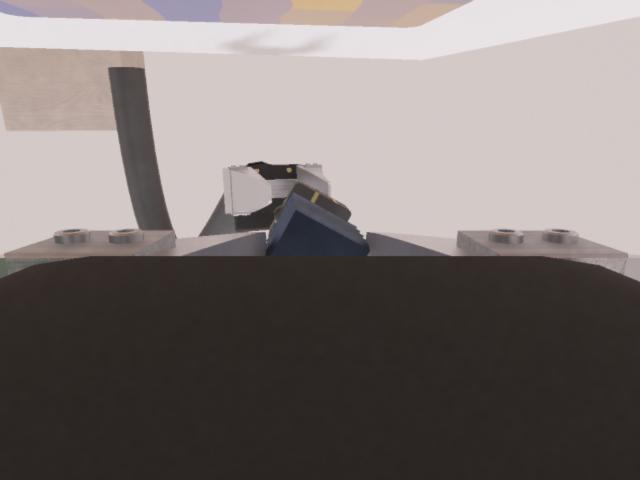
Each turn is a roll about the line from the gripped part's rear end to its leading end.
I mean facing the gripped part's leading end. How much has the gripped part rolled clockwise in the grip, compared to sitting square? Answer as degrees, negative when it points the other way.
-29
